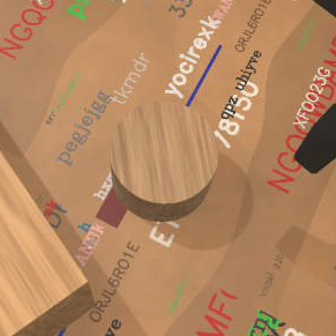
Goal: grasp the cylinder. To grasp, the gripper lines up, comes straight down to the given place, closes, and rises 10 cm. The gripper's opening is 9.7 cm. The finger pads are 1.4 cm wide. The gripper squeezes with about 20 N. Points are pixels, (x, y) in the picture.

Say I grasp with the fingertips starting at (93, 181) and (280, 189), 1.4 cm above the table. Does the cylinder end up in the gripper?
Yes
